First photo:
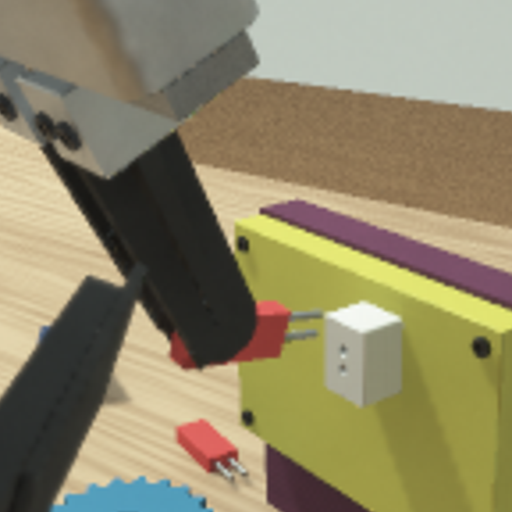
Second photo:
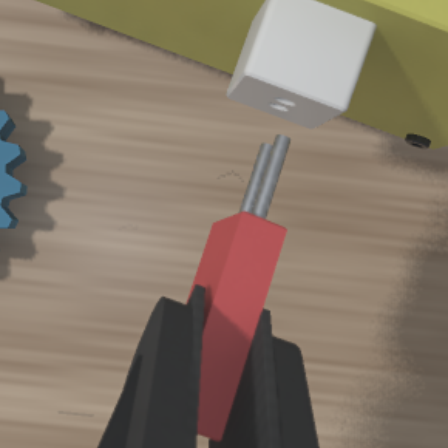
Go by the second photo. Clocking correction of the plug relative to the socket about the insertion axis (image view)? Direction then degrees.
CCW 9 deg
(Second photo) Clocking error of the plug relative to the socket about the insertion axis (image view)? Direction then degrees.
CW 9 deg
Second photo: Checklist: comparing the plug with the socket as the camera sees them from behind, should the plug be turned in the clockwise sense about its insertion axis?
No
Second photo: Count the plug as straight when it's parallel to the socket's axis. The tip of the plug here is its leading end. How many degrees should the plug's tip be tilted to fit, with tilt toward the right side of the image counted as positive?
2°
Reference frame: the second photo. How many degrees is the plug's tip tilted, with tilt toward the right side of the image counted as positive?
-2°
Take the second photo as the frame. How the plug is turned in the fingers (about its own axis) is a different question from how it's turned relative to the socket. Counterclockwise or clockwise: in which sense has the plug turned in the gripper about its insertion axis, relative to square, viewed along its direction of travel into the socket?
Clockwise
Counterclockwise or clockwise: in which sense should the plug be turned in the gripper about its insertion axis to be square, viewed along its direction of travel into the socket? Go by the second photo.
Counterclockwise
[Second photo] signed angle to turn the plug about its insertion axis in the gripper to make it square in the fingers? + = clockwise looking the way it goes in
-7°
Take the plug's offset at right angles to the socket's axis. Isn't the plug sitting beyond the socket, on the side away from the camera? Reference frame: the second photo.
No
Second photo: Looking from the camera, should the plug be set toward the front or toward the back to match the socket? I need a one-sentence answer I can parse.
It should be set toward the back.
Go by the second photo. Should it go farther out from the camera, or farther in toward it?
Farther out from the camera, 11 mm.
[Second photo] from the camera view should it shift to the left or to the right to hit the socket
to the left
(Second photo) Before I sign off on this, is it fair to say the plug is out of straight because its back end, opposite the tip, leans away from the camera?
No
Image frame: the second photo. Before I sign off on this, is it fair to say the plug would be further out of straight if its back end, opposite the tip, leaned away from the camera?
No
